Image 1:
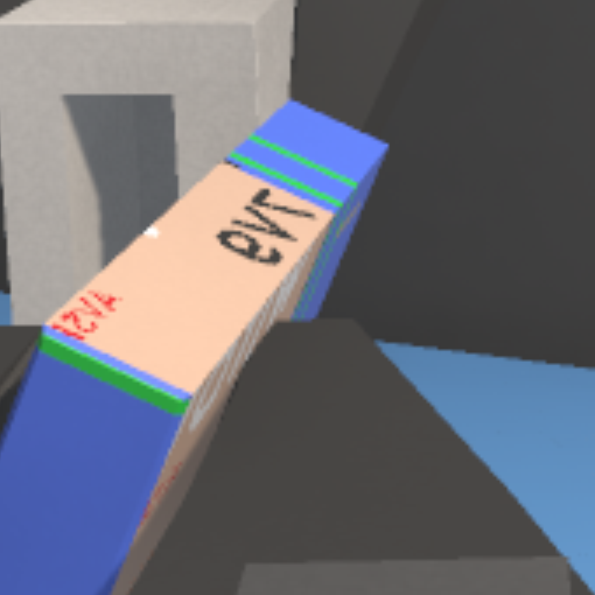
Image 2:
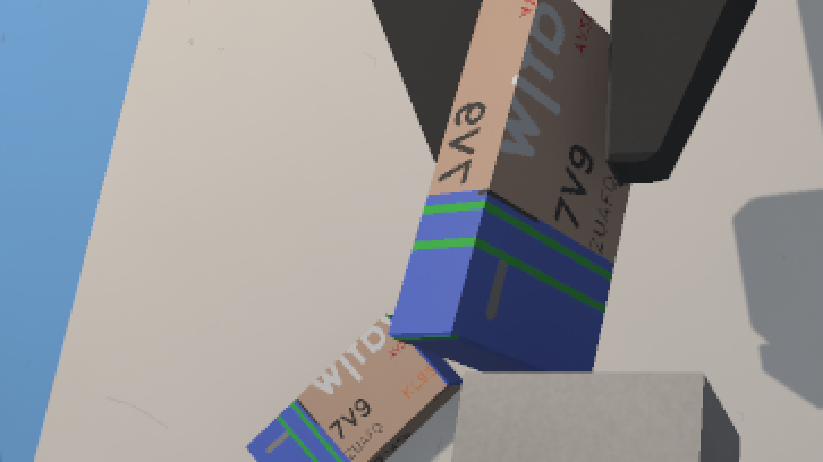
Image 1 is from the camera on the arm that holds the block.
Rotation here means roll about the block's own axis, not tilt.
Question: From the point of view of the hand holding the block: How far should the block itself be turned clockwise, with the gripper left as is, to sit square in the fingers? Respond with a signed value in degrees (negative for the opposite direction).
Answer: -24
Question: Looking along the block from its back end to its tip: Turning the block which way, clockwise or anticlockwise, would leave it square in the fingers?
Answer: Anticlockwise
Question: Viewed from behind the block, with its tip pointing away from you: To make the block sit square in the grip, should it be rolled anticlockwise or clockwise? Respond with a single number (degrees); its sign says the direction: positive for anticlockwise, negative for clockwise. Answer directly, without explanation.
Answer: 24
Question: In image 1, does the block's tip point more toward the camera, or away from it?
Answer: Away
